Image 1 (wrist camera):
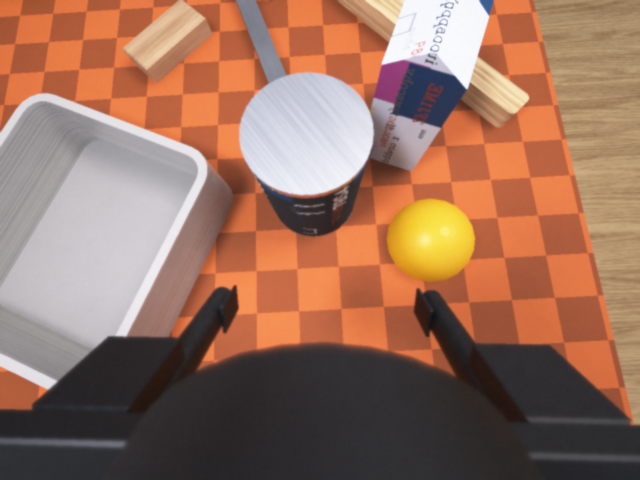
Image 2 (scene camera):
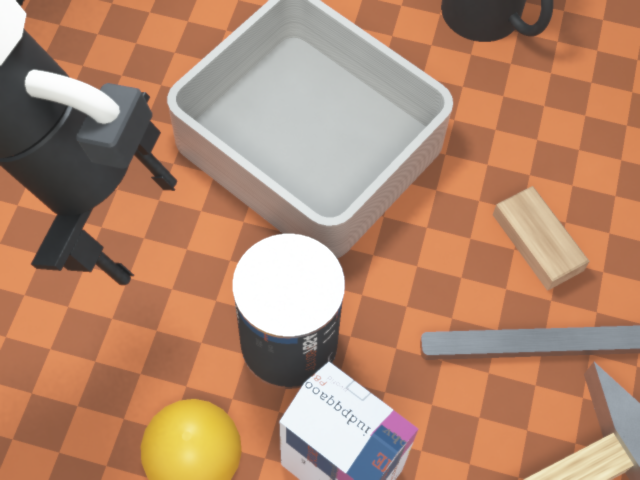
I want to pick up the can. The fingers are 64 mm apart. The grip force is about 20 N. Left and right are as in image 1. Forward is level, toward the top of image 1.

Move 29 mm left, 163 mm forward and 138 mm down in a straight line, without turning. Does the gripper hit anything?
Yes
